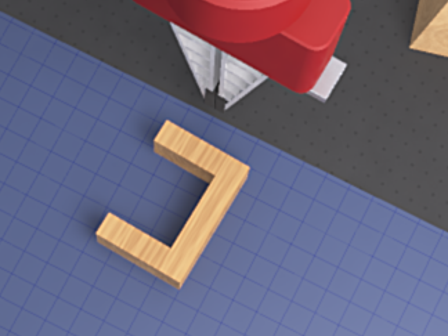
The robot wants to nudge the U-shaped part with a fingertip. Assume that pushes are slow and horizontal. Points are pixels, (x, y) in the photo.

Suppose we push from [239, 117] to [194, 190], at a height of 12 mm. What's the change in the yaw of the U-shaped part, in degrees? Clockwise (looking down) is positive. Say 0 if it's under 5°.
0
